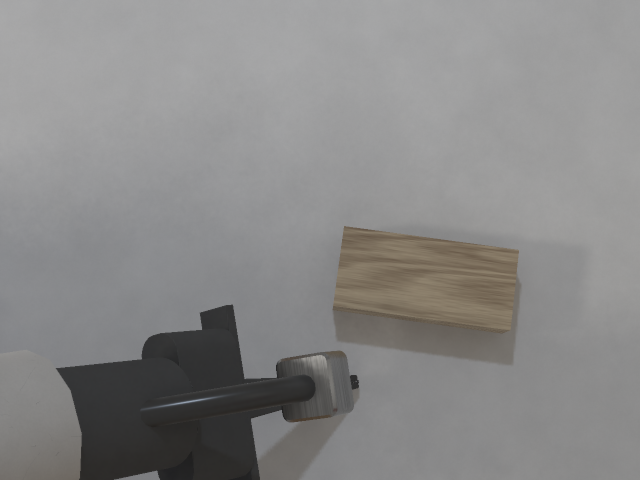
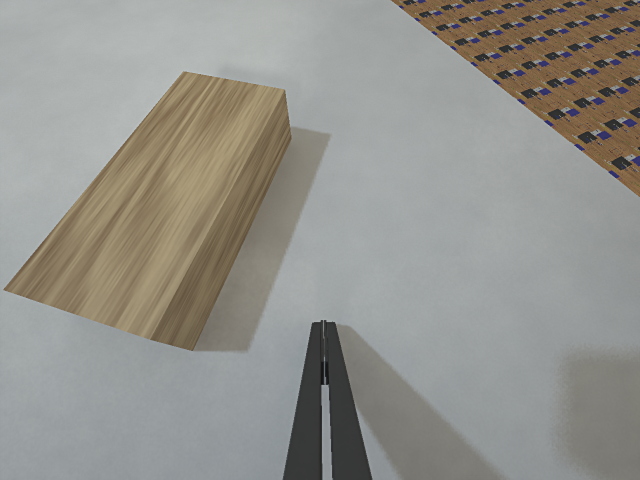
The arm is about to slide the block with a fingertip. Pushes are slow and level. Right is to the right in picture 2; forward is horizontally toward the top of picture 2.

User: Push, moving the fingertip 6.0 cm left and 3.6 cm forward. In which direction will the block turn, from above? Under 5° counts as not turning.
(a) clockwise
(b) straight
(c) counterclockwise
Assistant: a

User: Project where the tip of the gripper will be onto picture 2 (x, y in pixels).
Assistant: (183, 243)

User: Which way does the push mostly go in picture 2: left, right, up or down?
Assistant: left

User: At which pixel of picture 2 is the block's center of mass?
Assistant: (187, 193)

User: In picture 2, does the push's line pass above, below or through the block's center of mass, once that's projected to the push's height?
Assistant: Below it
